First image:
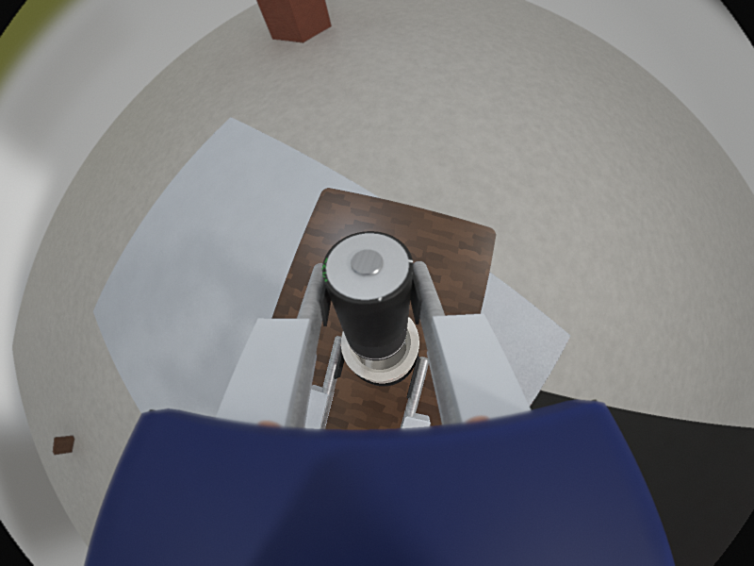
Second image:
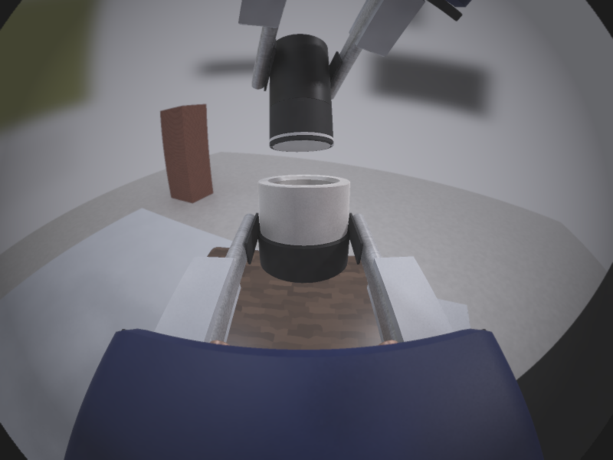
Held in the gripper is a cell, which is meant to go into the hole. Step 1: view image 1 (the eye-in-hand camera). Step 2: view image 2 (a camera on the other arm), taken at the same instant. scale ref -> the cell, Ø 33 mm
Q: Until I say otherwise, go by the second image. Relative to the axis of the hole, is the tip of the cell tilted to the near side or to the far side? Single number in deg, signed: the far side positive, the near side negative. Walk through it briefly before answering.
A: Tip at [301, 146]
50 mm back along its center line: [299, 64]
If it were straight, that would be at [301, 57]
The difference has a component of 5.9 px to the far side
At about 0.66 px/mm, that's 5.9 / 0.66 = 8.9 mm
Its tail end leans asin(8.9 / 50) = 10° that way, so its tip points to the near side
So: -10

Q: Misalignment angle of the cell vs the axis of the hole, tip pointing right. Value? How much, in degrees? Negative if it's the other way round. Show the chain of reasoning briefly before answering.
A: Tip at [301, 146]
50 mm back along its center line: [299, 64]
If it were straight, that would be at [301, 57]
The difference has a component of 2.3 px left
At about 1.85 px/mm, that's 2.3 / 1.85 = 1.2 mm
Its tail end leans asin(1.2 / 50) = 1° that way, so its tip points right
So: 1

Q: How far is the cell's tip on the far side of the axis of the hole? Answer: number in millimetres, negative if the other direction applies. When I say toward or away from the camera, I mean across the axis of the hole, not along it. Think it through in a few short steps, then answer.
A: Tip at [301, 146], hole at [303, 179]
Gap along the axis ≈ 17.1 mm
Pushed straight in, it lands at [301, 179]
Its miss has a component of 0.5 px to the far side
Scale that way ≈ 0.24 px/mm
Offset = 0.5 / 0.24 = 2.1 mm
So: 2.1

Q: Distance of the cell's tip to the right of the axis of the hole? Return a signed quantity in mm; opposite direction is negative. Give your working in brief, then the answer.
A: Tip at [301, 146], hole at [303, 179]
Gap along the axis ≈ 17.1 mm
Pushed straight in, it lands at [301, 179]
Its miss has a component of 2.3 px left
Scale that way ≈ 1.92 px/mm
Offset = 2.3 / 1.92 = 1.2 mm
So: -1.2
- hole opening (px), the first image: [379, 342]
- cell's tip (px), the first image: [376, 332]
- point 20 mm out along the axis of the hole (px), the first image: [377, 334]
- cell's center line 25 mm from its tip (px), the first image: [373, 310]
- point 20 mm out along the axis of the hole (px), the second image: [303, 141]
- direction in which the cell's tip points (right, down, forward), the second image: [0.03, 0.99, 0.15]
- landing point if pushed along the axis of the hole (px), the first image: [378, 338]

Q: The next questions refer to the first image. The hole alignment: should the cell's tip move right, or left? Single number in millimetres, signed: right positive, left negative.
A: 0.6

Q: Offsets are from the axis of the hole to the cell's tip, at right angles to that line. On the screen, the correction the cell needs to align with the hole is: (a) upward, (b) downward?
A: (b) downward
